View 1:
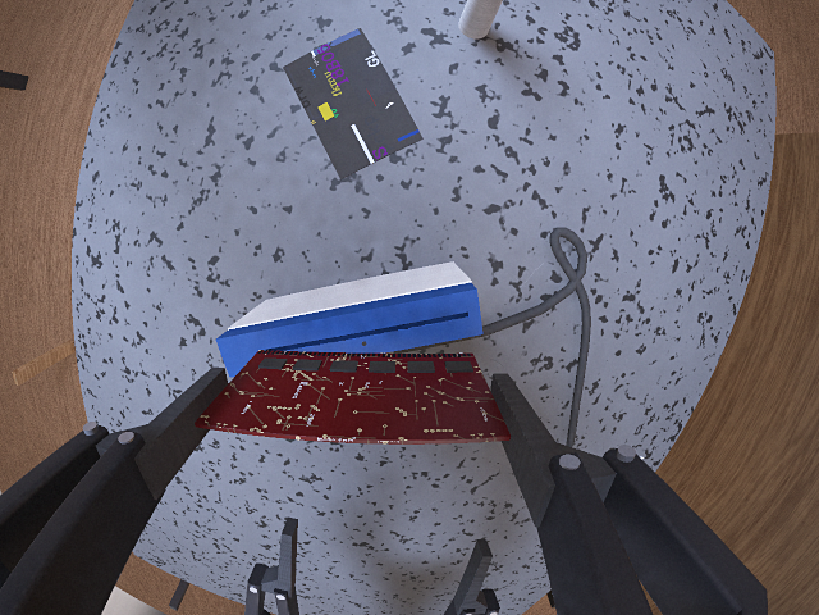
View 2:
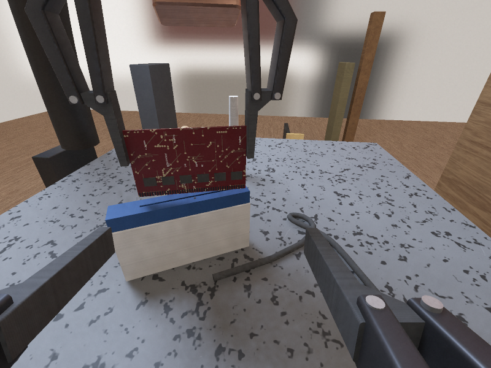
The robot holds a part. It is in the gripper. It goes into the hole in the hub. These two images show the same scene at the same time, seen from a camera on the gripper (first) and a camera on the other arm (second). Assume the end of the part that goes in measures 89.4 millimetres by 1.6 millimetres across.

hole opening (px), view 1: (362, 334)
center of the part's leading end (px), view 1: (362, 354)
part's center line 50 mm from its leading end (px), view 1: (344, 428)
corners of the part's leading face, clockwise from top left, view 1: (264, 349), (467, 352), (467, 356), (264, 353)
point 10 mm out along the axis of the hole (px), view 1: (359, 343)
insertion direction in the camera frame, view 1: [-0.01, -0.28, 0.96]
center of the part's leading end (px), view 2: (194, 192)
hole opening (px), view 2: (194, 196)
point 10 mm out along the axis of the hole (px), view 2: (192, 186)
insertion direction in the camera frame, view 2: [-0.01, 0.88, 0.48]
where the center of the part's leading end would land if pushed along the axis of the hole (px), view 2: (194, 199)
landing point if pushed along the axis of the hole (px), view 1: (364, 347)

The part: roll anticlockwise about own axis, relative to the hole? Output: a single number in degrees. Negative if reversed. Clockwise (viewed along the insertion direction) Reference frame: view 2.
-12

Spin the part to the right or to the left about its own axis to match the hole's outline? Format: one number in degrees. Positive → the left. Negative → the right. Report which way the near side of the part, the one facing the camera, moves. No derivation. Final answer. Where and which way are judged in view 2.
-12

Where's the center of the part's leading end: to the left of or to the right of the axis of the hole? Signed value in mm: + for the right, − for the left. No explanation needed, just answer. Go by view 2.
+0.5

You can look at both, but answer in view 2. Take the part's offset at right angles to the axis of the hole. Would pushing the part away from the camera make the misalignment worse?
No

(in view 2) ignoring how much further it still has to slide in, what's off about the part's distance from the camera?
it's too close

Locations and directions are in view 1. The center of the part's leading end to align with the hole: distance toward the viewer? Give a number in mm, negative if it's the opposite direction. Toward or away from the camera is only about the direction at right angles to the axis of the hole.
+5.3

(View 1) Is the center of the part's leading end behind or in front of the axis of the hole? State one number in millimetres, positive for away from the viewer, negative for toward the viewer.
+5.3
